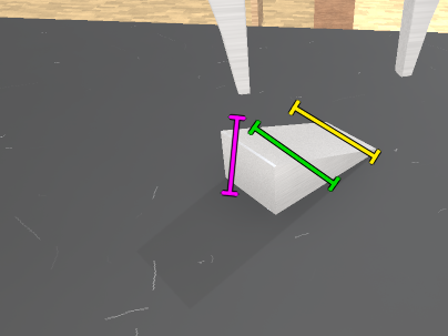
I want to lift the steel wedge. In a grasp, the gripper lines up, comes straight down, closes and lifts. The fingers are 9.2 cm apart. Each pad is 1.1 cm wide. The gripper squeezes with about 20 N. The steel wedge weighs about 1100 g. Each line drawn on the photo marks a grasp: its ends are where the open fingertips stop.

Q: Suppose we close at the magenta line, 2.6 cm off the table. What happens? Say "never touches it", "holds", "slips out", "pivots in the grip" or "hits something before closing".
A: slips out
